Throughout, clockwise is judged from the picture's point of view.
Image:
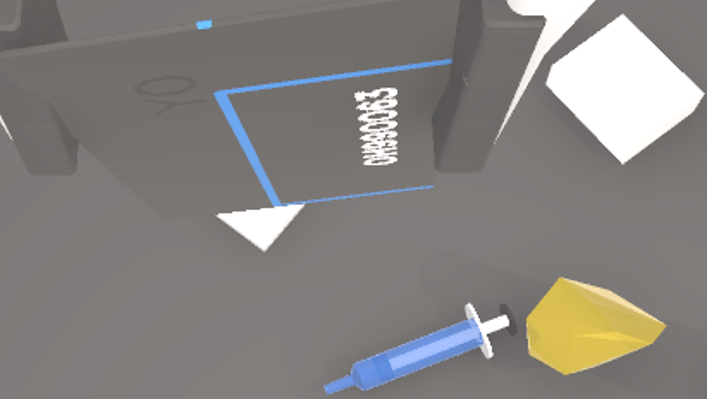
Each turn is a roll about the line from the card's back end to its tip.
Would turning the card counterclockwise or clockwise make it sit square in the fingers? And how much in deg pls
4.9 deg clockwise
